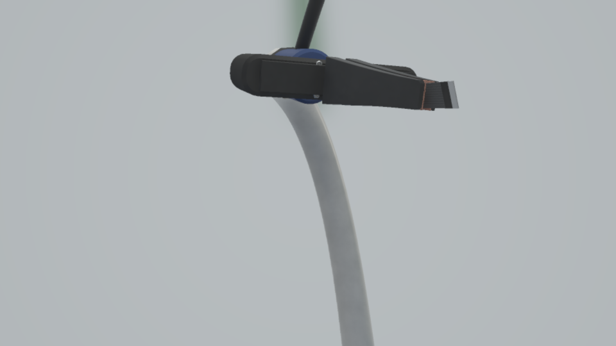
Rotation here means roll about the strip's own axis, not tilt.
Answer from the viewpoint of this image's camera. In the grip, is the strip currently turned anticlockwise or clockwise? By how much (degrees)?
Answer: Anticlockwise, 19.2 degrees

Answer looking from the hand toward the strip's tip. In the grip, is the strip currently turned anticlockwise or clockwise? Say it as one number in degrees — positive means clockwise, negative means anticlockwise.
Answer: +19.2

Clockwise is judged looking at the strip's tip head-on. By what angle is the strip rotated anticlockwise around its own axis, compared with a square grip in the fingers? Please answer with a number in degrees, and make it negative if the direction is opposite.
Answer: +19.2

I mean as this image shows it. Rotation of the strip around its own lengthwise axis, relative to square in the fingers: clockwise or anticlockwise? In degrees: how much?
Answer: Anticlockwise, 19.2 degrees
